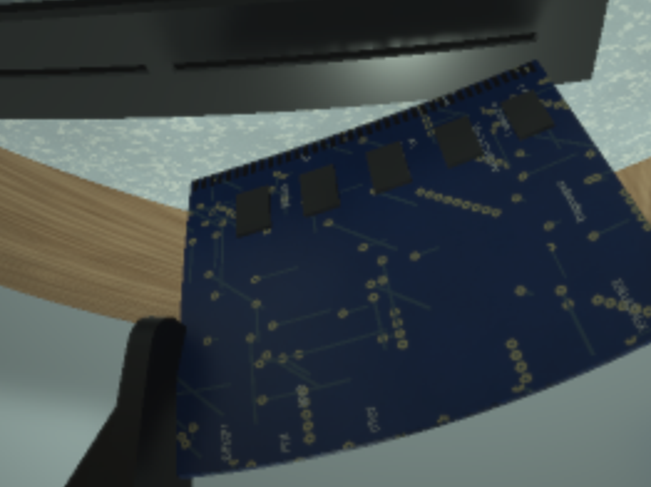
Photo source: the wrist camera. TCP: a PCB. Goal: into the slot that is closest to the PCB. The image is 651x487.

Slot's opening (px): x=350, y=55
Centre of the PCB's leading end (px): x=360, y=127
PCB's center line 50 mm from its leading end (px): x=408, y=326
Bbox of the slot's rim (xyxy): [178, 34, 529, 70]
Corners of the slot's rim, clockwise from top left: x=178, y=64, x=529, y=34, x=528, y=41, x=180, y=70
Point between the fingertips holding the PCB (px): x=411, y=305
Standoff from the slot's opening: 13 mm
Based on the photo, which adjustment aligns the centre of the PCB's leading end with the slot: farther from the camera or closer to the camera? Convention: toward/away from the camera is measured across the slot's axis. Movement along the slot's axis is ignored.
Closer
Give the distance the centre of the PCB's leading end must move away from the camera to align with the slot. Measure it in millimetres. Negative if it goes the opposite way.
-9
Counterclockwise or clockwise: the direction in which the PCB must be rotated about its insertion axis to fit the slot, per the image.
clockwise
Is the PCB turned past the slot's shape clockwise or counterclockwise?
counterclockwise
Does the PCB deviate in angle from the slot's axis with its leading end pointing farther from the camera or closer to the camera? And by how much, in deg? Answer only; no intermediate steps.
Farther, 14°
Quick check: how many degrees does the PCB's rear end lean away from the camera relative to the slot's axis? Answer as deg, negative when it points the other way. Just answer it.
-14
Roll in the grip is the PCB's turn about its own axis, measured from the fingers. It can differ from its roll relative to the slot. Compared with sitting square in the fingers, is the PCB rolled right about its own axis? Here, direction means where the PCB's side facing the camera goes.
No
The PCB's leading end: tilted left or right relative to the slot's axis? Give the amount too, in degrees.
Left, 6°
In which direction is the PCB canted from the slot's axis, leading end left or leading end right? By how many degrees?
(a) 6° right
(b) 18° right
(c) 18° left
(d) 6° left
d
